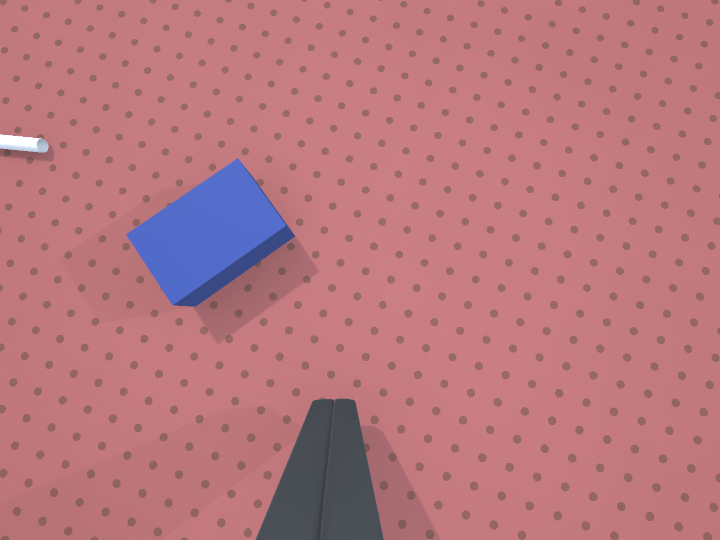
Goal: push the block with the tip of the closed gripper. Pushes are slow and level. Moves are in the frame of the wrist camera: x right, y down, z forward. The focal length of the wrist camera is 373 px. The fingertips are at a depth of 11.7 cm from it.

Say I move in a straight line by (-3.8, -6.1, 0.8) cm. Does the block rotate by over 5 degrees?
Yes.

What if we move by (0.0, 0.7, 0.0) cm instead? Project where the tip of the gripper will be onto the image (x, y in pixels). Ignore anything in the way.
(335, 435)
